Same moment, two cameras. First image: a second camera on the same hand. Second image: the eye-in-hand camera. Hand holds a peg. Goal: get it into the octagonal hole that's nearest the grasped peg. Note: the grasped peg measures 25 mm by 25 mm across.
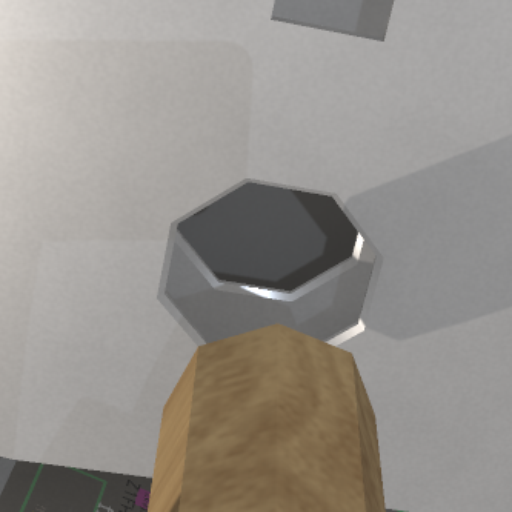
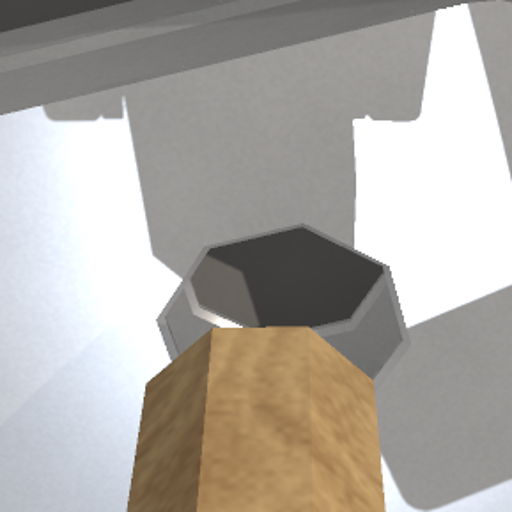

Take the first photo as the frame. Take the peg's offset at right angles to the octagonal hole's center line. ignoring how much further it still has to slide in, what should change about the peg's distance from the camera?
make it closer

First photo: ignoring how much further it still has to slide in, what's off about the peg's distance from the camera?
it's too far
